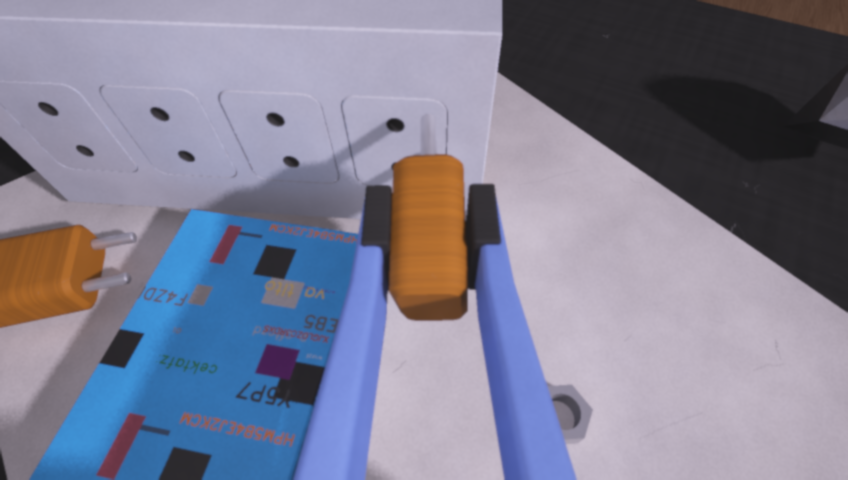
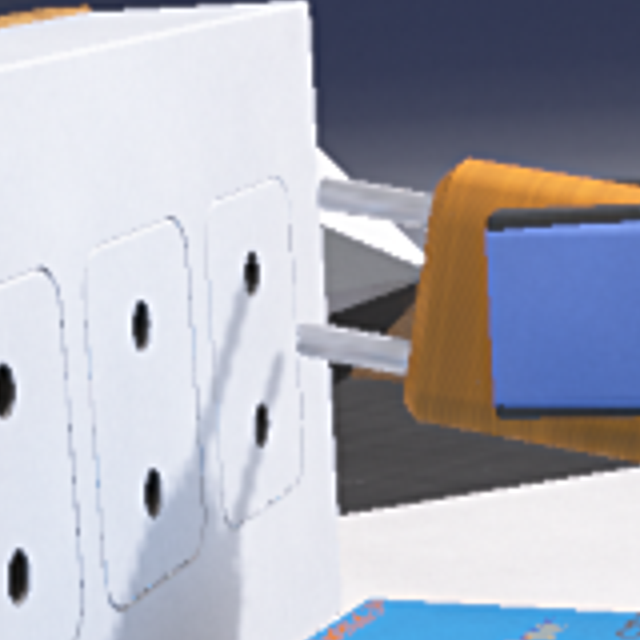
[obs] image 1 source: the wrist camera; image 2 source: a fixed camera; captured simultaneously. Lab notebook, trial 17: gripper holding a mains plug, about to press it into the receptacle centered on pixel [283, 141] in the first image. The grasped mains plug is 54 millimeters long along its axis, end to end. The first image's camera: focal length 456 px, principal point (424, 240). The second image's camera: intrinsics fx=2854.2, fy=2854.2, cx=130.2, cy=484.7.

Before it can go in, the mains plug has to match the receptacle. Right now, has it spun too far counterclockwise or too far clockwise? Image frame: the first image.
counterclockwise
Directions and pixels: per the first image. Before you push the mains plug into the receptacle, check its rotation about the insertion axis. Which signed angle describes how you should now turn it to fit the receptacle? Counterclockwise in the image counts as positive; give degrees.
-3.2°
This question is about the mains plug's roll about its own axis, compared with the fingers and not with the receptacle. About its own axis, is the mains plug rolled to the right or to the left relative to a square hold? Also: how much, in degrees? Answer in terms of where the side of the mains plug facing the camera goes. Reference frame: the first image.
left, 3.9 degrees
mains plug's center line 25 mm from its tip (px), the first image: (431, 210)
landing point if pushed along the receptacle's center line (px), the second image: (281, 266)
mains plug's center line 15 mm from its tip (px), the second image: (424, 286)
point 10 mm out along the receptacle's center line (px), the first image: (275, 163)
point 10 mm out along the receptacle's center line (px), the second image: (231, 410)
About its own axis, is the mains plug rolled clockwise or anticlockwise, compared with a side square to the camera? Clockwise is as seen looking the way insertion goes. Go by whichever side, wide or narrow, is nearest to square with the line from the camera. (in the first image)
anticlockwise
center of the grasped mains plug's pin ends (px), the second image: (308, 265)
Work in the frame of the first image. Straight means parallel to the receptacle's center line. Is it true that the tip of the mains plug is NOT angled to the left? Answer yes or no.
no
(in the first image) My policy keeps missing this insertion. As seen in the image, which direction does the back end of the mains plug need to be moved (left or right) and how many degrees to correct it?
Left, 8.2 degrees
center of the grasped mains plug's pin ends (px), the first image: (430, 137)
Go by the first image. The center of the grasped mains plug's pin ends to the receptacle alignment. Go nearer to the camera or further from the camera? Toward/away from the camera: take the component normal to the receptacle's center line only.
further
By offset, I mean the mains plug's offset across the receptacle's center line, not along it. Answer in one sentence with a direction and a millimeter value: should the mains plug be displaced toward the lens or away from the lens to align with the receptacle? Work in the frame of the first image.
It should be displaced 24 mm away from the lens.
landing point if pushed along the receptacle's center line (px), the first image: (431, 128)
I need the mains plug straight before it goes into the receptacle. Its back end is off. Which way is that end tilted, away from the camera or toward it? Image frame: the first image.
Away from the camera.
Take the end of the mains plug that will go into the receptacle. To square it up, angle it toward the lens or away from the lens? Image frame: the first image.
Away from the lens
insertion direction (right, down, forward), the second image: [-0.93, -0.01, 0.37]
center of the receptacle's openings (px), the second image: (147, 410)
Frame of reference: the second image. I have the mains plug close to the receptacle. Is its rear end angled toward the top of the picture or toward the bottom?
Bottom
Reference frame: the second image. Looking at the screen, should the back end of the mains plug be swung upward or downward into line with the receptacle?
upward
